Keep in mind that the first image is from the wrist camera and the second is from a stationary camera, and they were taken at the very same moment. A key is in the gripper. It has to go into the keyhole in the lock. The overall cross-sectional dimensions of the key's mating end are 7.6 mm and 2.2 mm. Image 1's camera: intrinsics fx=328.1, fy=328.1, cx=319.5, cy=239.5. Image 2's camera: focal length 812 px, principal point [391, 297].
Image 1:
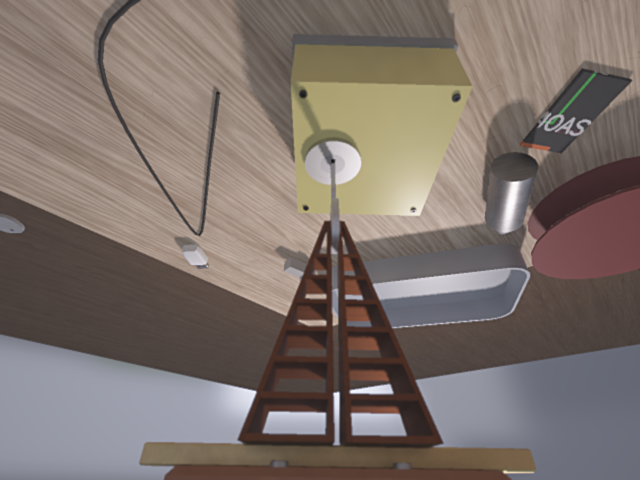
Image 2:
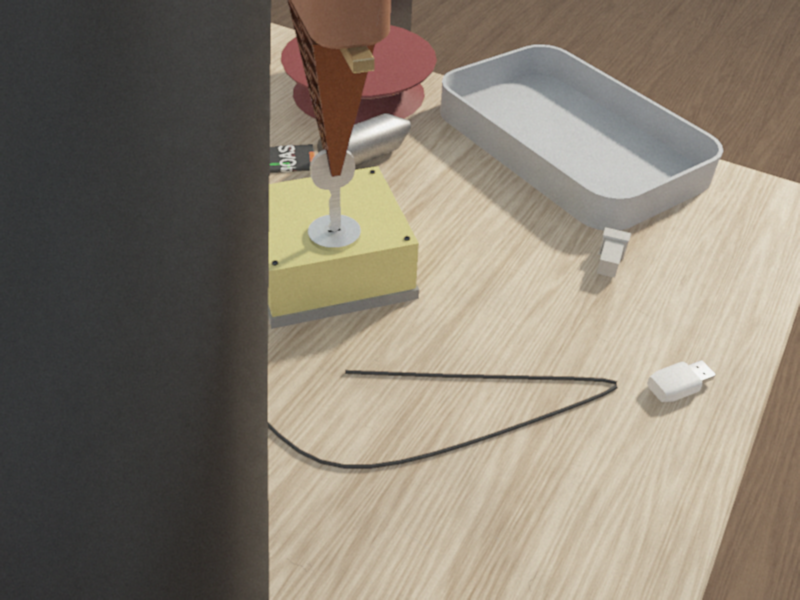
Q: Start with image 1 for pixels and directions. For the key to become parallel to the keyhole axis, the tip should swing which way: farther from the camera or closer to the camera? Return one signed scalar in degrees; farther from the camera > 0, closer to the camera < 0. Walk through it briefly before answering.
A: If it were straight, the key would be seen about 41° from end-on
It's seen about 41° from end-on
Its rear end leans 41 - 41 = 0°
=> 0

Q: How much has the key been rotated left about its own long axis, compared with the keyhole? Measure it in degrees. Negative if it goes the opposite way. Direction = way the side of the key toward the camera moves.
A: 0
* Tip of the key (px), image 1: [332, 164]
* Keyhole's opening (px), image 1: [332, 164]
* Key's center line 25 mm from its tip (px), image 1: [333, 198]
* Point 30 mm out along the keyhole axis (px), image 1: [333, 205]
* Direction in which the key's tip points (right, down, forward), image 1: [0.01, -0.81, 0.59]
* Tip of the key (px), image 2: [334, 230]
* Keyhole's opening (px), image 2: [334, 230]
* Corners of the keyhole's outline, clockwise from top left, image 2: [327, 230], [340, 228], [341, 230], [328, 232]
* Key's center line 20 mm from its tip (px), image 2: [333, 202]
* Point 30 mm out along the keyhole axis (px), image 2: [333, 188]
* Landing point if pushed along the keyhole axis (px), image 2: [334, 230]
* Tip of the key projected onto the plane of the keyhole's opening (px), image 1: [332, 164]
